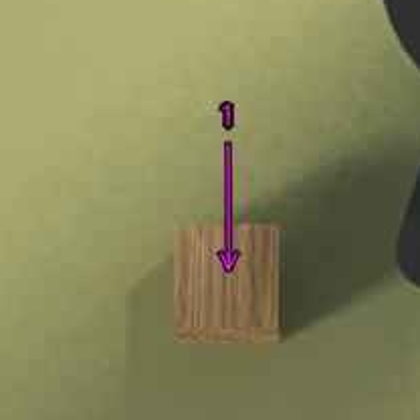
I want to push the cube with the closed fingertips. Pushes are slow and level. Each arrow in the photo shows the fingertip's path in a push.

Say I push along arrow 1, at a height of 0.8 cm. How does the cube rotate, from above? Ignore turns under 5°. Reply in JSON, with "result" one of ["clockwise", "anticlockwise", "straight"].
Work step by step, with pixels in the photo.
The push goes from (228, 143) to (228, 269).
In the photo, it goes mostly down.
The center of mass is at (227, 285). Projected to the push's height, it's at (228, 290).
The push's line passes through the center of mass.
Pushing down, through the center of mass, slides it with almost no turn.
Answer: {"result": "straight"}
